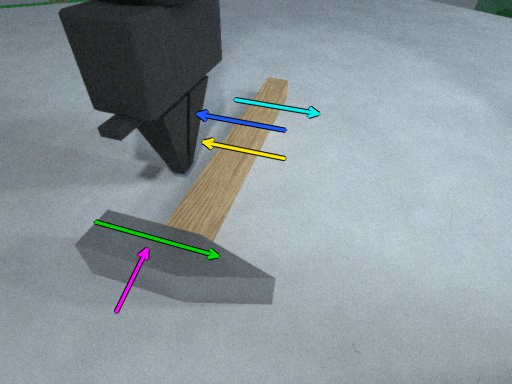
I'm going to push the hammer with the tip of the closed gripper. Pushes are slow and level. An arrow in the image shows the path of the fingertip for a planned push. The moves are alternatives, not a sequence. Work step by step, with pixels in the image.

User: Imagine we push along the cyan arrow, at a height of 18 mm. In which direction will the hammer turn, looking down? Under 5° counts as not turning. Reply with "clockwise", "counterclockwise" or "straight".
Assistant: Center of mass: [180, 237]
Path: [235, 99] to [317, 113]
Looking along the push, its line passes 170 mm left of the center of mass.
Pushing on the left turns it clockwise.
Answer: clockwise

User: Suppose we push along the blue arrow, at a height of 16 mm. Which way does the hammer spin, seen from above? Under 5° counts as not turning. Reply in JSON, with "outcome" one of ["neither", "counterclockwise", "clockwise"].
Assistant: Center of mass: [180, 237]
Path: [284, 130] to [198, 114]
Looking along the push, its line passes 133 mm right of the center of mass.
Pushing on the right turns it counterclockwise.
Answer: {"outcome": "counterclockwise"}

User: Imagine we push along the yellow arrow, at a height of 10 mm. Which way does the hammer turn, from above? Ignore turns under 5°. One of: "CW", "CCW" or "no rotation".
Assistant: Center of mass: [180, 237]
Path: [284, 158] to [204, 142]
Looking along the push, its line passes 100 mm right of the center of mass.
Pushing on the right turns it counterclockwise.
Answer: CCW
